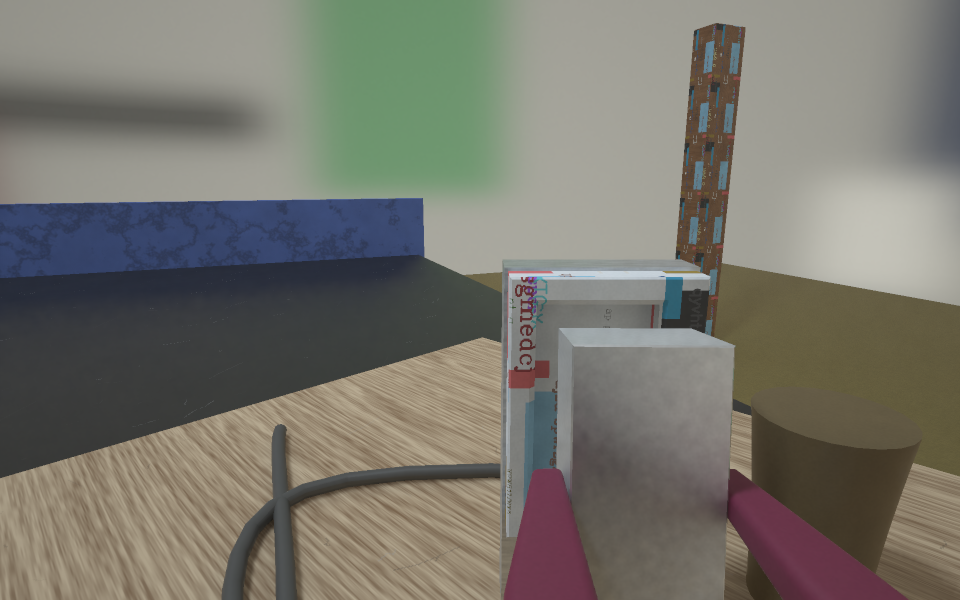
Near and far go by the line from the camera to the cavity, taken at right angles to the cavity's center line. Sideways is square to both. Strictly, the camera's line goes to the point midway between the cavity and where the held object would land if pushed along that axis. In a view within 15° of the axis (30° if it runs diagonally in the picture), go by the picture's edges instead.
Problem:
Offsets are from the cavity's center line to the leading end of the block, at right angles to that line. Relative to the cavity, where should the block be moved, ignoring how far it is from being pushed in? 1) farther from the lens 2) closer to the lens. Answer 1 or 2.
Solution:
1
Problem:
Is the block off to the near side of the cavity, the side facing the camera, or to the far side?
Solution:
near
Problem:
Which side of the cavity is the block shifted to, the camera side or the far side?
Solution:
The camera side, 1.3 mm.
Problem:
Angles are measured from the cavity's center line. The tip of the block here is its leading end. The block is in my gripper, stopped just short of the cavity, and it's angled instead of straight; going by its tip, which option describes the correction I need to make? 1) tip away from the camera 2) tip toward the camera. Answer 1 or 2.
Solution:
2
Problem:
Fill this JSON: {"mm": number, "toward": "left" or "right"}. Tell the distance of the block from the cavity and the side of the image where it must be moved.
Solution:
{"mm": 1.8, "toward": "left"}
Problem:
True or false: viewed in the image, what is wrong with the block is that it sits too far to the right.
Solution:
True
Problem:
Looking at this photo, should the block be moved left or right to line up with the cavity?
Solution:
It should be moved left.
